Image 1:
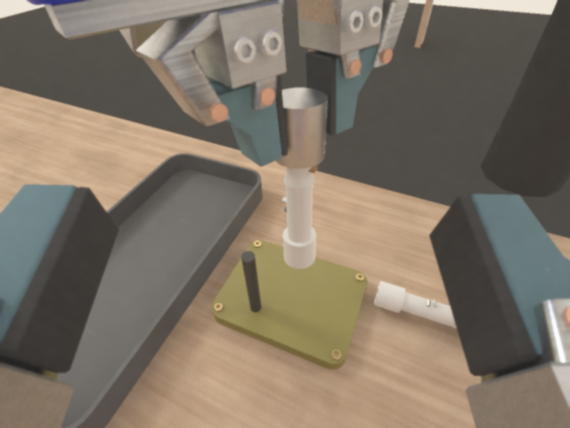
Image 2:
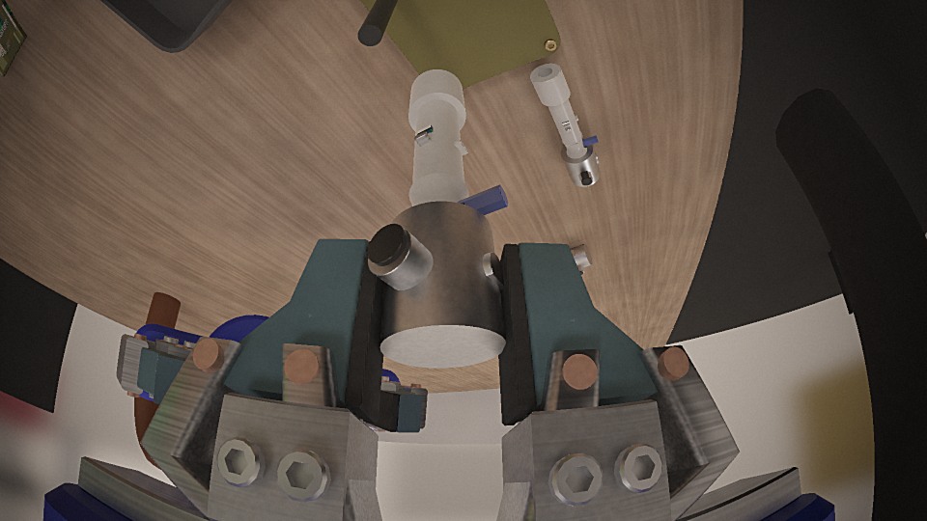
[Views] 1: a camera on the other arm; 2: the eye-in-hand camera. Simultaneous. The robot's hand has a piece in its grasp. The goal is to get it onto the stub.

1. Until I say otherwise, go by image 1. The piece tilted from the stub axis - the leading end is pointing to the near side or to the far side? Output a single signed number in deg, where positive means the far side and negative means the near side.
-6

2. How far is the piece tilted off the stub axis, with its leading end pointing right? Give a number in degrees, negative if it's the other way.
1

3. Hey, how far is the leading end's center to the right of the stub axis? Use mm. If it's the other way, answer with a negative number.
25

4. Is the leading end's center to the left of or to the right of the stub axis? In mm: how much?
Right, 25 mm

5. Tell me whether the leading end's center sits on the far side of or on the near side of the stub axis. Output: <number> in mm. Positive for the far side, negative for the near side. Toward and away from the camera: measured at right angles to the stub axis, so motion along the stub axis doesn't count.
-5

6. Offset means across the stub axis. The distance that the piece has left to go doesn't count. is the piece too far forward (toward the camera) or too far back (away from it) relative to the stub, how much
too far forward, 5 mm
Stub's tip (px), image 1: (248, 256)
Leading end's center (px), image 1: (299, 257)
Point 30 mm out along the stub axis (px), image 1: (241, 213)
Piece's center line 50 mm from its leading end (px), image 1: (299, 167)
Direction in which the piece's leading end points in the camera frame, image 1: [0.03, 0.77, 0.64]
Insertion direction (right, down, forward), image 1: [0.02, 0.71, 0.71]
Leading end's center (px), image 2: (436, 91)
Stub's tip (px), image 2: (369, 35)
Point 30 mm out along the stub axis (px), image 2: (344, 92)
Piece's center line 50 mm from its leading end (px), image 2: (439, 215)
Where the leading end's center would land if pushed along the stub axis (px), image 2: (437, 85)
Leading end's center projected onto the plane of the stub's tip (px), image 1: (299, 261)

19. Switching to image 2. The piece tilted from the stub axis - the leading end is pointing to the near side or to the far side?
Far side

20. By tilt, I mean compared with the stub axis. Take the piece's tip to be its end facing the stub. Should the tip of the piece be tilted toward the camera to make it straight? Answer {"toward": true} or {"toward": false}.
{"toward": true}
